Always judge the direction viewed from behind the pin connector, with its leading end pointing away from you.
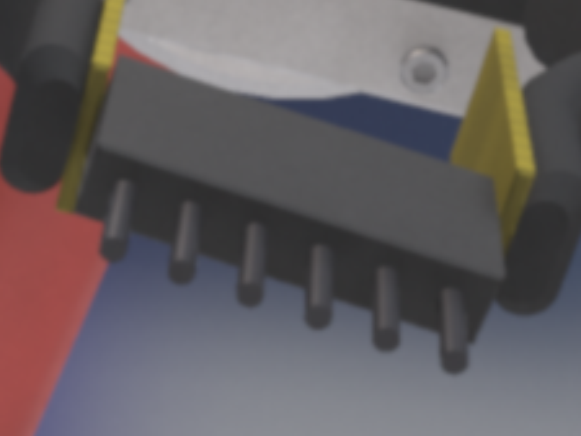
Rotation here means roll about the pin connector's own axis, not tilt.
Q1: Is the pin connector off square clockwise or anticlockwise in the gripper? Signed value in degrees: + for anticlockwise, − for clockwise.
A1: +4.4
